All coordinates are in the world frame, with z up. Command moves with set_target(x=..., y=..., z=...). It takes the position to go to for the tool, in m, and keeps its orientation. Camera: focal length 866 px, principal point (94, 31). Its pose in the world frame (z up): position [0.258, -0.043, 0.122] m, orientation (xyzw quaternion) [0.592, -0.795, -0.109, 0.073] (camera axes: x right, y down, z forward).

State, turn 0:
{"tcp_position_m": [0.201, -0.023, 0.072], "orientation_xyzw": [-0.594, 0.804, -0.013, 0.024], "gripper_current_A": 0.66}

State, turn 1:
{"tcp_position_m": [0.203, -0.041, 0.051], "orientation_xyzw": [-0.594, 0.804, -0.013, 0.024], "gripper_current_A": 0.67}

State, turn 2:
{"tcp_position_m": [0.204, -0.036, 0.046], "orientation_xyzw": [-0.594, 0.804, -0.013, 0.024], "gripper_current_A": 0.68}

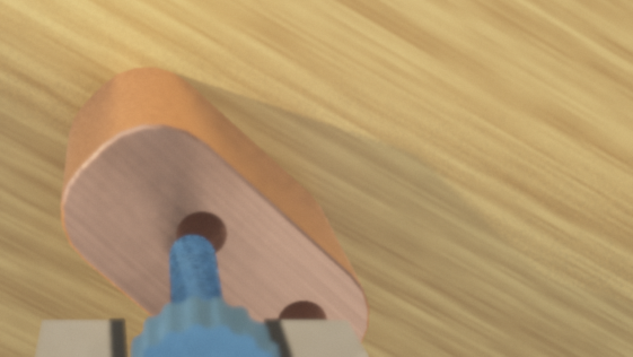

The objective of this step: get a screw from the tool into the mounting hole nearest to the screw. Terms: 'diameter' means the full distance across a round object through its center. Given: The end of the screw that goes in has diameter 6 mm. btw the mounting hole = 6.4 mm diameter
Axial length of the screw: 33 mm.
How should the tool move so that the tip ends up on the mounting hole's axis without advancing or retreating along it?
set_target(x=0.206, y=-0.038, z=0.046)
